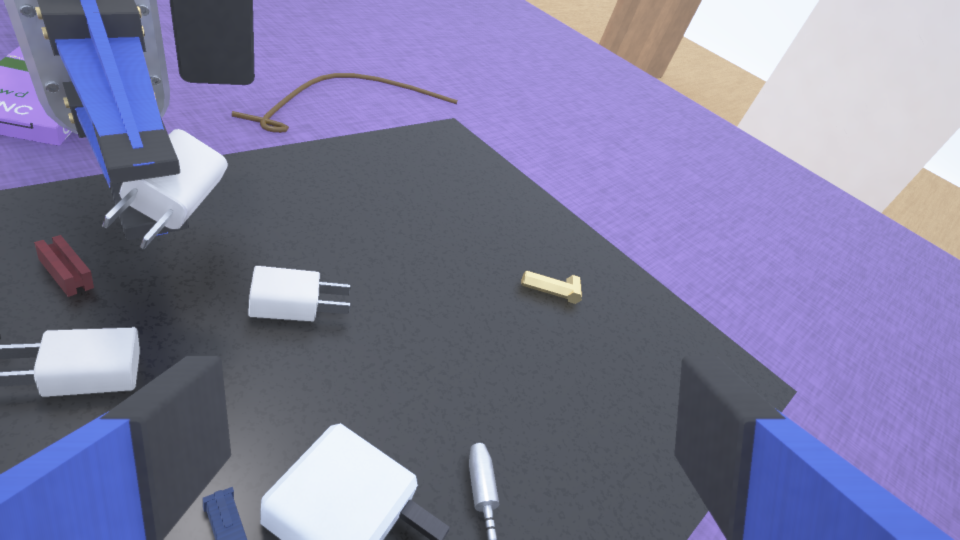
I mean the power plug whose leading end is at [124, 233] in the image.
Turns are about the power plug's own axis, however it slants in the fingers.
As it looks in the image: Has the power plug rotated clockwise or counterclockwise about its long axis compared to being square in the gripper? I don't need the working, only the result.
clockwise

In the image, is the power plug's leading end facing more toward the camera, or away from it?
toward

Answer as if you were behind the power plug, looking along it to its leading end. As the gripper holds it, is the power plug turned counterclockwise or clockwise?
counterclockwise

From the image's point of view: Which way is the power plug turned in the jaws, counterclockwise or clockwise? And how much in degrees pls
22° clockwise
